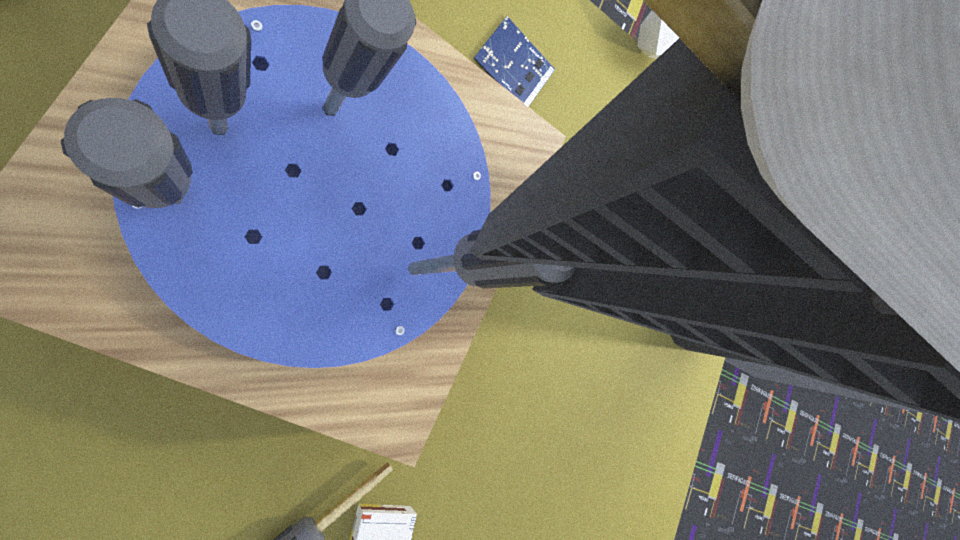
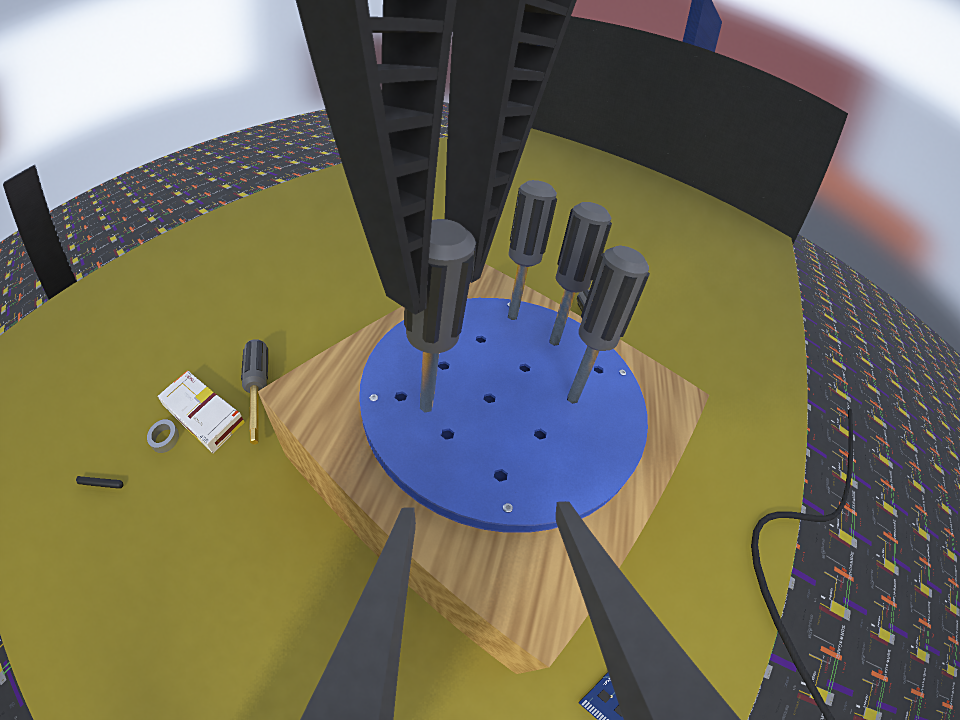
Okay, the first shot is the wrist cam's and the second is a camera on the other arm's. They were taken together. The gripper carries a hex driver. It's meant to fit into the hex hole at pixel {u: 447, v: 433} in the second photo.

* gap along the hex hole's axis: 9 mm
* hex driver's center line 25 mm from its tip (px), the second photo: [428, 377]
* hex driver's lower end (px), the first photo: [413, 268]
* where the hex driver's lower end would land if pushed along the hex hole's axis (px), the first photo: [407, 268]
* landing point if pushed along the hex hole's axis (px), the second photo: [426, 419]
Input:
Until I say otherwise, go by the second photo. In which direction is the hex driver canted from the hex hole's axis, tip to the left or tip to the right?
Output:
left
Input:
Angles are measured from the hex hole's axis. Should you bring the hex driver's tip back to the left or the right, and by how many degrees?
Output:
The right, 2°
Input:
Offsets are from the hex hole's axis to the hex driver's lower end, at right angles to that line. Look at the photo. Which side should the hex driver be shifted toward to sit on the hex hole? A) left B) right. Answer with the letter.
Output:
B
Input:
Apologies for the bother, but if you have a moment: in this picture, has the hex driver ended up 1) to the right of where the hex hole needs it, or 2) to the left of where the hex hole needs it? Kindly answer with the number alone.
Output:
2
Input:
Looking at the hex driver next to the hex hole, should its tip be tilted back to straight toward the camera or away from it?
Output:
Its tip should be tilted back toward the camera.
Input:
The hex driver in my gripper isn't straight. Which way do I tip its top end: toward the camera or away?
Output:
Away from the camera.
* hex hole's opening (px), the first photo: [418, 243]
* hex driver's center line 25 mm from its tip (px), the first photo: [439, 265]
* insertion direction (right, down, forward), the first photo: [-0.44, 0.01, 0.90]
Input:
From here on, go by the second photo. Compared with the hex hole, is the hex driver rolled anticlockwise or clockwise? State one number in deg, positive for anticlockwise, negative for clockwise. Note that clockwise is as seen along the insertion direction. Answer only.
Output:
0
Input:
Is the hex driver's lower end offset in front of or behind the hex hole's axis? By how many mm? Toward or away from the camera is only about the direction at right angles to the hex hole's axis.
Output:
8 mm behind
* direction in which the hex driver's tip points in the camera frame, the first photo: [-0.54, 0.08, 0.84]
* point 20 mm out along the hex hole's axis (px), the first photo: [432, 240]
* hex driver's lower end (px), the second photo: [426, 407]
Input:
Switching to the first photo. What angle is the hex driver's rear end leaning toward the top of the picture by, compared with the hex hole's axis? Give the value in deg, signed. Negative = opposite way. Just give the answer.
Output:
3
